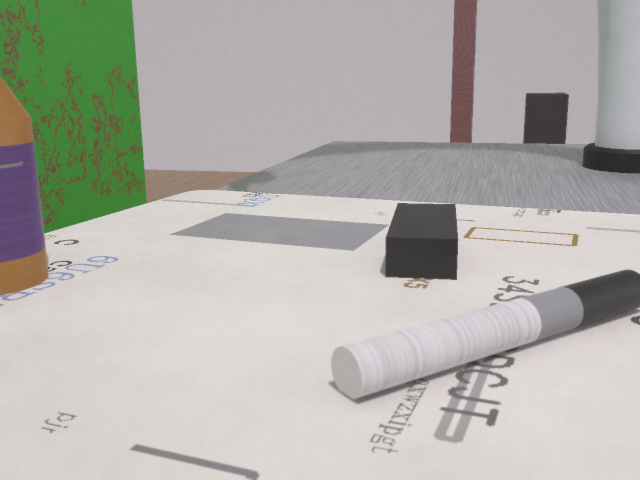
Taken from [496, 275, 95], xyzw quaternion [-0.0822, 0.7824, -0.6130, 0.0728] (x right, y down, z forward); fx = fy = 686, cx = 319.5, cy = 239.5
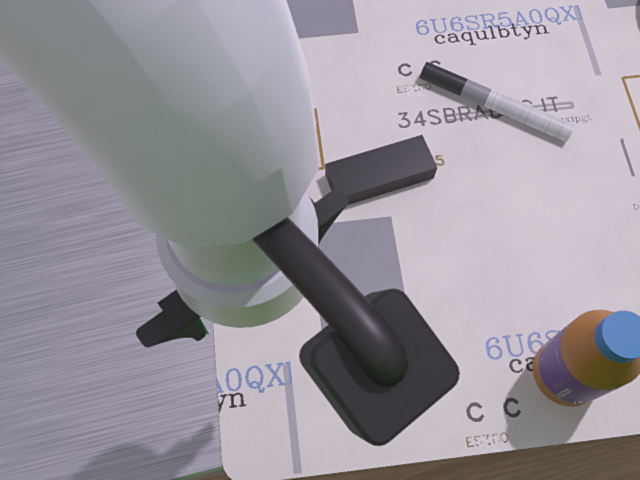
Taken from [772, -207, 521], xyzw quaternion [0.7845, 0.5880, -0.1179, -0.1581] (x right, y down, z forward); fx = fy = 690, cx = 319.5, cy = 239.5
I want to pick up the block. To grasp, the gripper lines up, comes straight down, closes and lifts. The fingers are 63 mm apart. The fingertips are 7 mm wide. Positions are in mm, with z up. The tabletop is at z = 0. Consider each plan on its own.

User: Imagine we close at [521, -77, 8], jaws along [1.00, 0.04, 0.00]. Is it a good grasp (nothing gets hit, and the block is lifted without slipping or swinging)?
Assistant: Yes.

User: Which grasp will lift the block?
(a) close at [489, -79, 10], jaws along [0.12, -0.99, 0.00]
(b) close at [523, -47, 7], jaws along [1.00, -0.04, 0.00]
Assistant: (b)

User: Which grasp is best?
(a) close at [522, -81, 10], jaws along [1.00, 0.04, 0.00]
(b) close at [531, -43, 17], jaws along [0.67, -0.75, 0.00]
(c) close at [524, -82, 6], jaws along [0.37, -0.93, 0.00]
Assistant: (a)

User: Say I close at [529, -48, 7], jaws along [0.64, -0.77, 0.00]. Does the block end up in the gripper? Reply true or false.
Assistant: false

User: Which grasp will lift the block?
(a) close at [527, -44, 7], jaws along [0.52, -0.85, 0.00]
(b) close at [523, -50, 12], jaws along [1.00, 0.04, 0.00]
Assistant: (b)

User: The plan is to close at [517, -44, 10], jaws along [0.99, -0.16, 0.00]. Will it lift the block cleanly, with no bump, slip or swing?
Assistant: Yes

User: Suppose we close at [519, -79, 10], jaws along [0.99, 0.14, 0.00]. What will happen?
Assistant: It's held firmly, and lifts cleanly.
